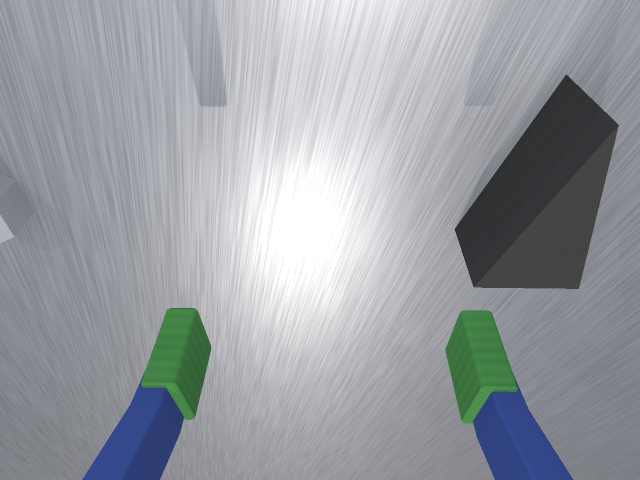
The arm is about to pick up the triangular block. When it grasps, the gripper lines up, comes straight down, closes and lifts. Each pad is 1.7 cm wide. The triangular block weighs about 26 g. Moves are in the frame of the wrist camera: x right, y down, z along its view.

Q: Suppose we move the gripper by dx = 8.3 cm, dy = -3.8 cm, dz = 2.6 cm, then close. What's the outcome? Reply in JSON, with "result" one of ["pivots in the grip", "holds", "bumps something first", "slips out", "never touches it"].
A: {"result": "holds"}

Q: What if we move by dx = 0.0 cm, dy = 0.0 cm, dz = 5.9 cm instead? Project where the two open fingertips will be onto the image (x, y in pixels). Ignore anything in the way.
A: (245, 297) and (405, 298)

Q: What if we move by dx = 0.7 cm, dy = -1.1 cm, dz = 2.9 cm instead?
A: (248, 279) and (443, 280)
